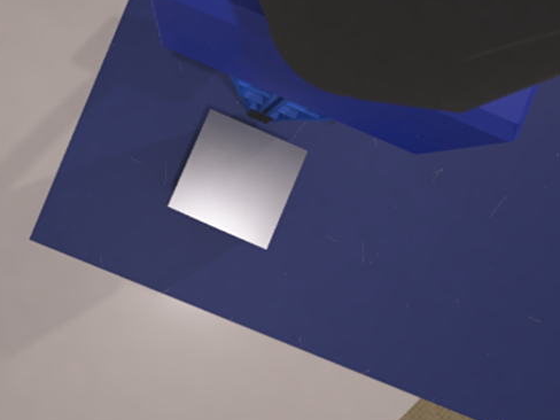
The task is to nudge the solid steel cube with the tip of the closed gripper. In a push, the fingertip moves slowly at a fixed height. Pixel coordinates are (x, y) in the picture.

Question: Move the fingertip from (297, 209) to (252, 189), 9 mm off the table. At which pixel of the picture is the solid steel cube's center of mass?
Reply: (233, 179)

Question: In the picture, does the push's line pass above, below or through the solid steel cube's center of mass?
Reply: Through it

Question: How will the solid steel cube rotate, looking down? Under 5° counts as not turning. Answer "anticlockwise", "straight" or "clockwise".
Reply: straight
